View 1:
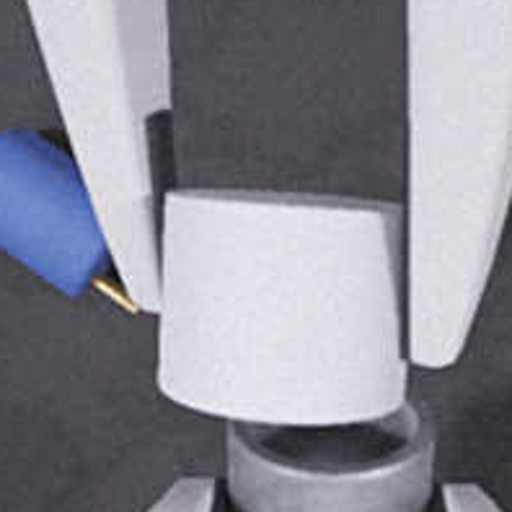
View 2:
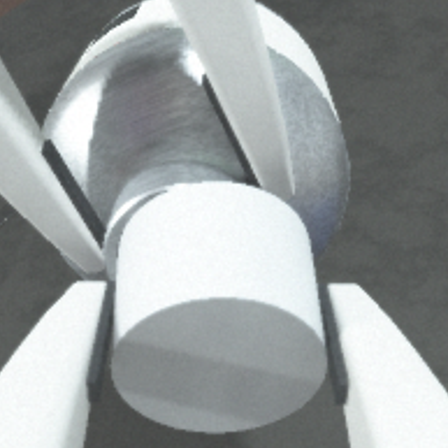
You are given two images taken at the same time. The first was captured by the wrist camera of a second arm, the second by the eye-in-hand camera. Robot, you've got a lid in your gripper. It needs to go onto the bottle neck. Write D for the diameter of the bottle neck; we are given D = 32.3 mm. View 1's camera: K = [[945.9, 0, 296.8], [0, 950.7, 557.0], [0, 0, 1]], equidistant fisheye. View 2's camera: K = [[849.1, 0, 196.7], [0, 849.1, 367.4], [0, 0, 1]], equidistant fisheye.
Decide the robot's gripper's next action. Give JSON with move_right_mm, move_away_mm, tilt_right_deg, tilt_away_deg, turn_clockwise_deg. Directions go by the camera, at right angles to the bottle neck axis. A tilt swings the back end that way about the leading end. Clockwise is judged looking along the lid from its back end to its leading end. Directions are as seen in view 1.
{"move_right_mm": 7.7, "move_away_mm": 1.3, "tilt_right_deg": -4, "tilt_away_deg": -15, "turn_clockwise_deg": 0}
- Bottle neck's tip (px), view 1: (331, 417)
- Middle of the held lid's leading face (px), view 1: (281, 387)
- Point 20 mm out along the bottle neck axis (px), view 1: (335, 298)
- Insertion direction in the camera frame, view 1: [-0.01, 0.76, 0.64]
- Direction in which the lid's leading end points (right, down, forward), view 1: [-0.07, 0.90, 0.42]
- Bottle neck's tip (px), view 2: (182, 260)
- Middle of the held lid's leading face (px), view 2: (214, 255)
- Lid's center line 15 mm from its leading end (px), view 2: (216, 313)
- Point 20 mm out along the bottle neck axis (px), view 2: (176, 314)
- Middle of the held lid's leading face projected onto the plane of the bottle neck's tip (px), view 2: (215, 241)
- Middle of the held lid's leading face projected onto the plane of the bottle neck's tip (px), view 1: (281, 420)
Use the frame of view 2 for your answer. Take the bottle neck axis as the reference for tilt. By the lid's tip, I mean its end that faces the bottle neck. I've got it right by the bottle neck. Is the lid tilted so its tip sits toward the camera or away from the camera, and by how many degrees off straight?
Tip toward the camera, 15.2°
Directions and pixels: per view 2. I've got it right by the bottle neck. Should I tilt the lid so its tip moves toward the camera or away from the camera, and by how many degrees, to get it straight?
Tip away from the camera, 15.2°
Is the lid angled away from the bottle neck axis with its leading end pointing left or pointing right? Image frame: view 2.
Left
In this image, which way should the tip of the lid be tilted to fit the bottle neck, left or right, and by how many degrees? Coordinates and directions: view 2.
Right, 4.0 degrees
